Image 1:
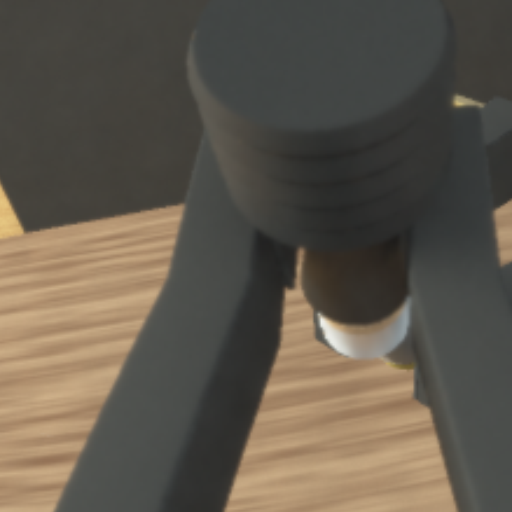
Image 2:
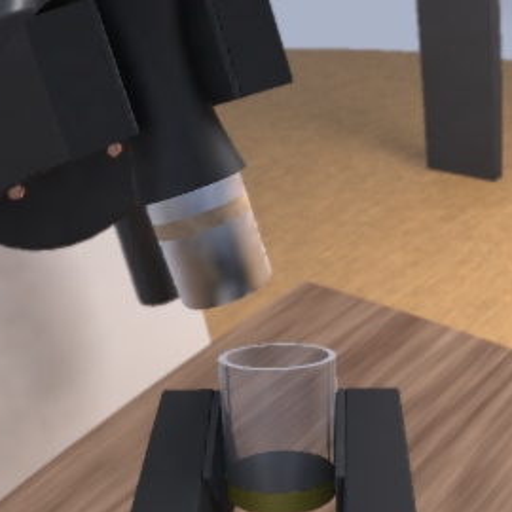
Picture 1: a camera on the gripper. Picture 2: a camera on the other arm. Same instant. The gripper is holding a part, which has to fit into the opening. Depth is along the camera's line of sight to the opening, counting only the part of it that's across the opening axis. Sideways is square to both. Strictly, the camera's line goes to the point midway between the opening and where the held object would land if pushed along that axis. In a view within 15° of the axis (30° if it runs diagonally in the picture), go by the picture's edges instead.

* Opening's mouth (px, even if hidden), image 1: [370, 290]
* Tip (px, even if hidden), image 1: [365, 319]
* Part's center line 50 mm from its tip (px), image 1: [342, 184]
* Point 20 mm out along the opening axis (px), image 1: [331, 252]
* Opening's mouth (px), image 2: [277, 355]
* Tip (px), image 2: [227, 289]
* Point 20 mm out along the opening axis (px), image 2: [274, 242]
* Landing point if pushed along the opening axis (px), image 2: [230, 347]
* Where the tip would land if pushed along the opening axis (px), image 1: [386, 337]

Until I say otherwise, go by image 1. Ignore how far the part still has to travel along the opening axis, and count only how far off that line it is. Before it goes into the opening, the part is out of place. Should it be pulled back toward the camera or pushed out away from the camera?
Pushed out

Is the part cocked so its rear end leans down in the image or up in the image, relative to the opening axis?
Up

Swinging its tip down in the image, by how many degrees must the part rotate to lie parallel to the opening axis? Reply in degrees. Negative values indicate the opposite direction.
-15

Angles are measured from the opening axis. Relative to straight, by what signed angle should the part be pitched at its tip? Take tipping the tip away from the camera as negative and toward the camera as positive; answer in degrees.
+12°

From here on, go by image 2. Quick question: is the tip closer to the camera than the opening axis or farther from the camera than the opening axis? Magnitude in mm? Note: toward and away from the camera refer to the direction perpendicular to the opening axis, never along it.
Farther, 9 mm

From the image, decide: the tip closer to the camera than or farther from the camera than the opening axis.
Farther
